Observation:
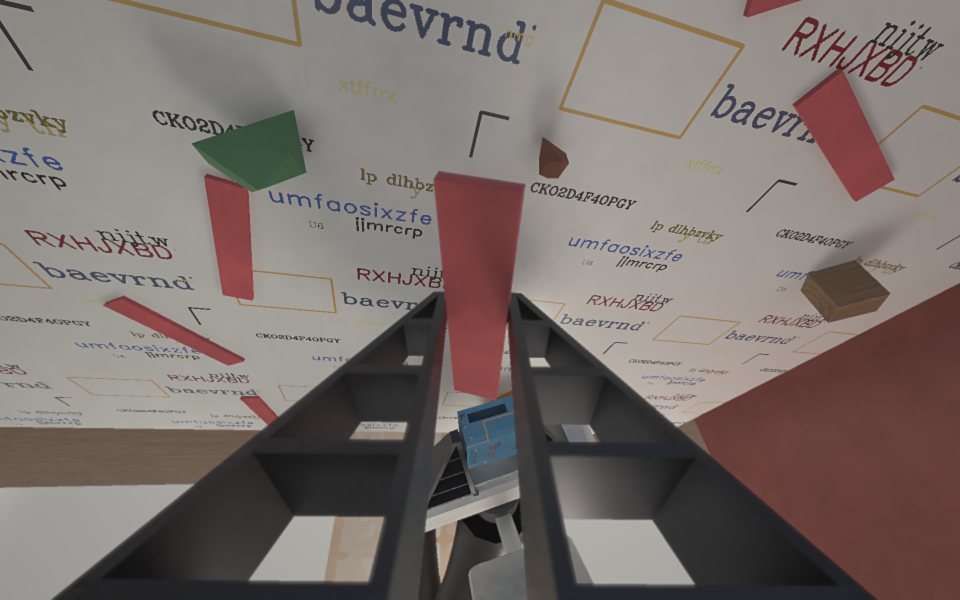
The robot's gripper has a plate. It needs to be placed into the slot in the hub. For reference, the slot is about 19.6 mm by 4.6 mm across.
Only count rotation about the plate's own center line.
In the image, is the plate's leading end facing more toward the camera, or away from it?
away
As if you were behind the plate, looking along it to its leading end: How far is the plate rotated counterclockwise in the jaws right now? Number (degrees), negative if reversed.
-14
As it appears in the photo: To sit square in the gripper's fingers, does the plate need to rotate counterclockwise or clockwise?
counterclockwise
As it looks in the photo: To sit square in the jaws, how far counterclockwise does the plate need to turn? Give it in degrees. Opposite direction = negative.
14
